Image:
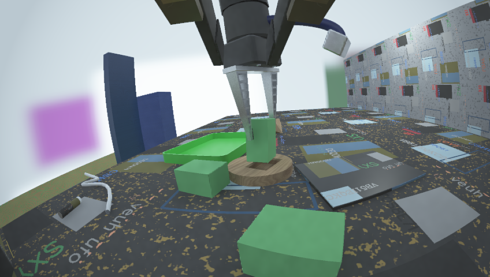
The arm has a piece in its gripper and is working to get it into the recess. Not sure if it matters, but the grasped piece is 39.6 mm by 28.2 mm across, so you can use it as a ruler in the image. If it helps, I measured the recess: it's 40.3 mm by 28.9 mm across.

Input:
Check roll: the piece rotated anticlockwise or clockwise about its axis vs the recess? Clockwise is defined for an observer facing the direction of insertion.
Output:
Anticlockwise
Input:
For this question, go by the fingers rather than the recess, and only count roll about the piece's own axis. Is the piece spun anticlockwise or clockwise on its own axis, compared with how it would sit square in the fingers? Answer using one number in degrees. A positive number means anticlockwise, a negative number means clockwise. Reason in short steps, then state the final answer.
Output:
Across its bottom, its midline runs from [252, 158] to [271, 159]
Square in the fingers, that would run from [254, 157] to [270, 159]
So it's rolled about 18° anticlockwise
So: 18
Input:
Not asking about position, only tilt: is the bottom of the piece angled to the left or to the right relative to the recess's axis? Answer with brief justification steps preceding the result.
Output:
Bottom at [262, 158]
50 mm back along its center line: [261, 121]
If it were straight, that would be at [258, 121]
The difference has a component of 2.4 px to the right
At about 0.78 px/mm, that's 2.4 / 0.78 = 3.1 mm
Its top leans asin(3.1 / 50) = 4° that way, so its bottom points to the left
So: Left
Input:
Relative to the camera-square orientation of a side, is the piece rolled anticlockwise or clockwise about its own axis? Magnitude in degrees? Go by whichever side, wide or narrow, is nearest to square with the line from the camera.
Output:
Clockwise, 18°
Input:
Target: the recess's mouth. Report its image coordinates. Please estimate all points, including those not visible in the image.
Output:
[264, 163]
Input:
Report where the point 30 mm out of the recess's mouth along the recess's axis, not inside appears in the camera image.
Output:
[262, 141]
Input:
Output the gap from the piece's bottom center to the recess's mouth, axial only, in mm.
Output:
6.3 mm
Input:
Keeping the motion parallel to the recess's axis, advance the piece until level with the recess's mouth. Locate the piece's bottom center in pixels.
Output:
[262, 163]
